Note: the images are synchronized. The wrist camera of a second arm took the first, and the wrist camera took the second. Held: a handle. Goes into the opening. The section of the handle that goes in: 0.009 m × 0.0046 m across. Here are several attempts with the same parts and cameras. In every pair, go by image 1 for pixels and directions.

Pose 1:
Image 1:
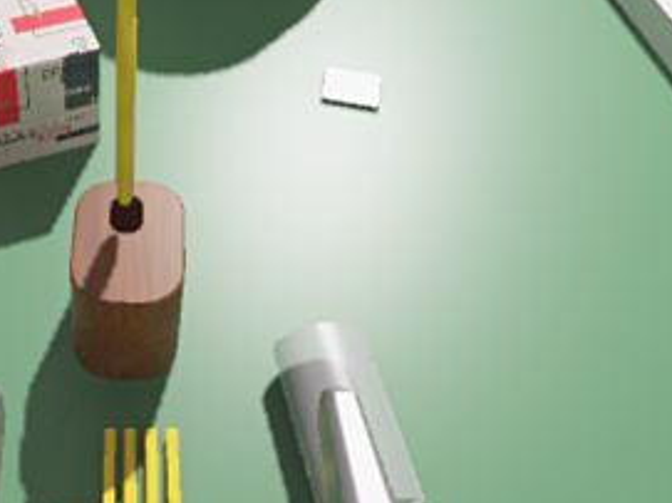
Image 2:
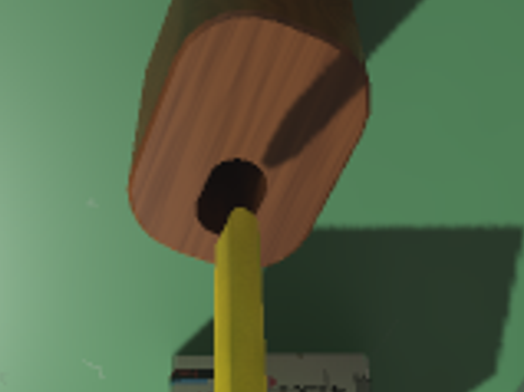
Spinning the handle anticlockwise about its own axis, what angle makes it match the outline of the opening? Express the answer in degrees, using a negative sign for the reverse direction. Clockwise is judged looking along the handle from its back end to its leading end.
0.0
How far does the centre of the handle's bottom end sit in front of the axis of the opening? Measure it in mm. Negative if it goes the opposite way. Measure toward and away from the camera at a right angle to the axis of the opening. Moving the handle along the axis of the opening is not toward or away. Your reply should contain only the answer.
1.1
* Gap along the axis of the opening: 8.4 mm

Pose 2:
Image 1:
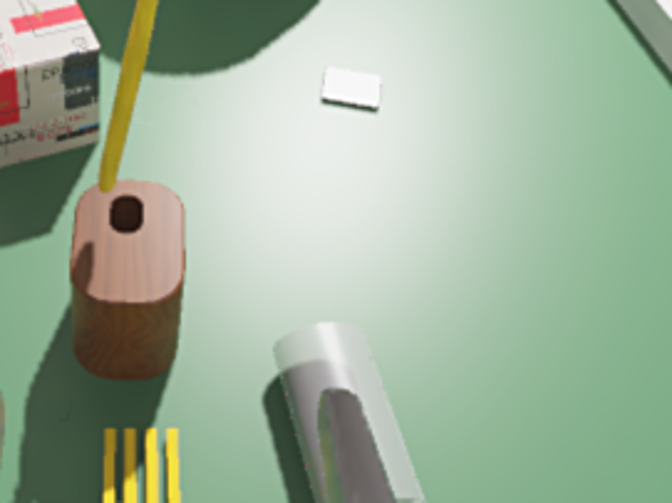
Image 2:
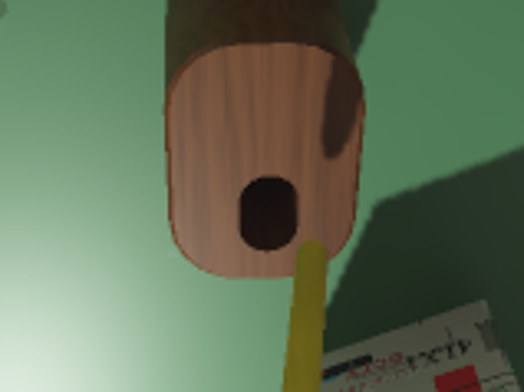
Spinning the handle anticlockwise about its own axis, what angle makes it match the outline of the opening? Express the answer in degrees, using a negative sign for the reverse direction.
0.0
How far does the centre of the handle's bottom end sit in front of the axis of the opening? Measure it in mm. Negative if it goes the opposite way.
-0.1
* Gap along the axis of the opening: 11.7 mm

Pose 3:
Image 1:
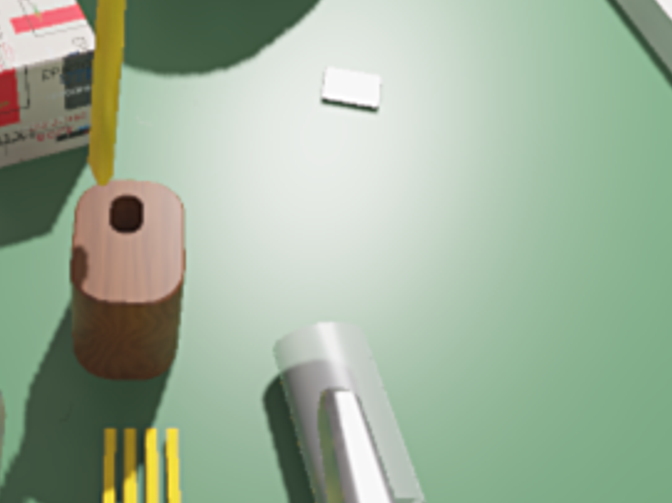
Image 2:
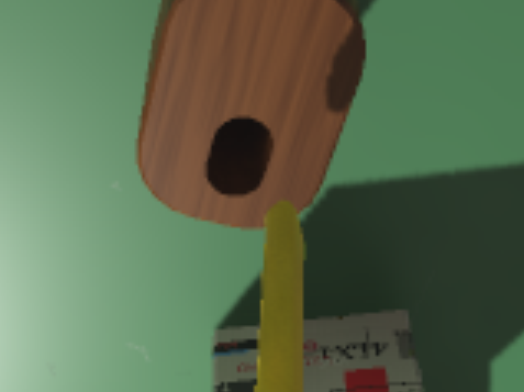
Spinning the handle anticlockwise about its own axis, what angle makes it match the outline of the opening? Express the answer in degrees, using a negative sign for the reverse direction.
-27.9
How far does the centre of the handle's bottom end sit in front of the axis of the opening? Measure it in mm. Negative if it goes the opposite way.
-0.6
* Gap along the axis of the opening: 13.6 mm

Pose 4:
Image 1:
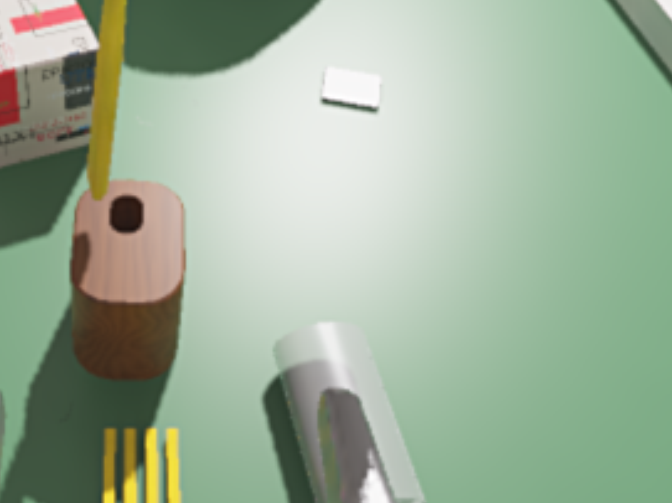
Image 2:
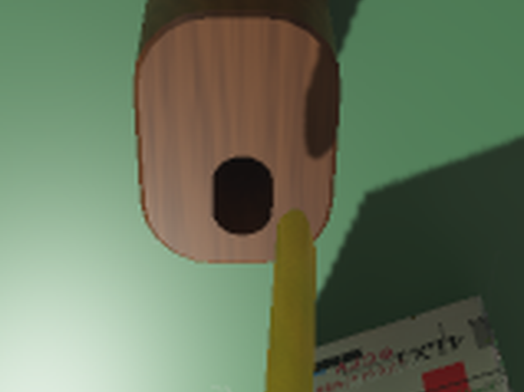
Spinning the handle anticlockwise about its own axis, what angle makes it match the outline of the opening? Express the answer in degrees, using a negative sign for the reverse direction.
-15.8
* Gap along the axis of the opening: 8.6 mm

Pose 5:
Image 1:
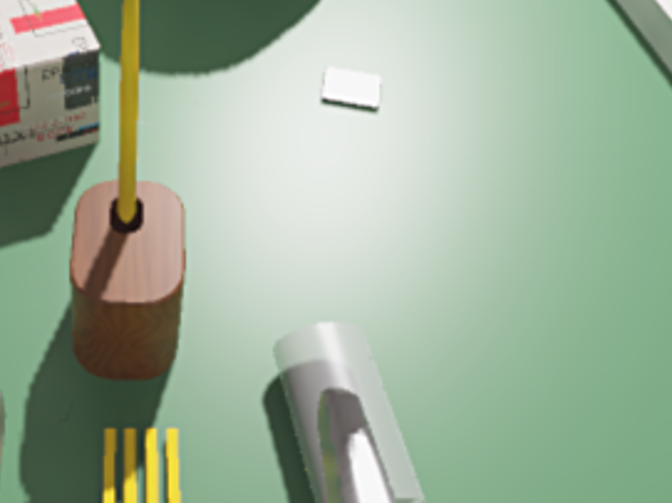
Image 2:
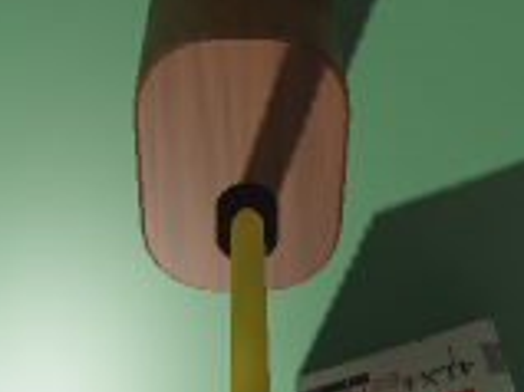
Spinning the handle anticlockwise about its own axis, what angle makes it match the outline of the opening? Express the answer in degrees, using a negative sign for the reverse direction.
0.0
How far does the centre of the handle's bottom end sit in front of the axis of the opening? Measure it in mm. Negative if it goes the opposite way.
0.0
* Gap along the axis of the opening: 0.1 mm

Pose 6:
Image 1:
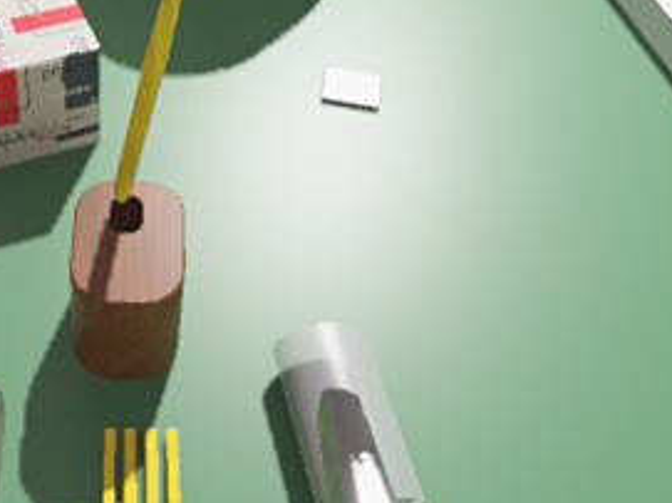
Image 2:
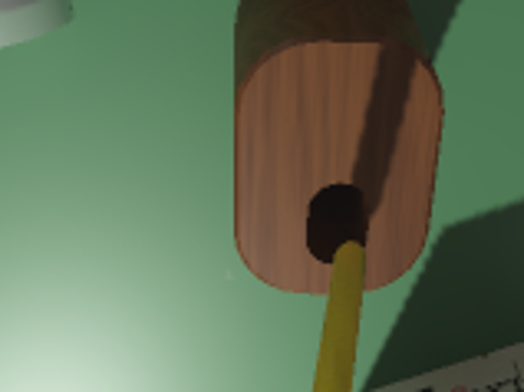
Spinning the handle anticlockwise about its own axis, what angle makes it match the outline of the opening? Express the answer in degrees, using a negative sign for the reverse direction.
-0.2
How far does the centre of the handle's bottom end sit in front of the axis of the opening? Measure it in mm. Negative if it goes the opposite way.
-2.9
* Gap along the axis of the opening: 4.7 mm
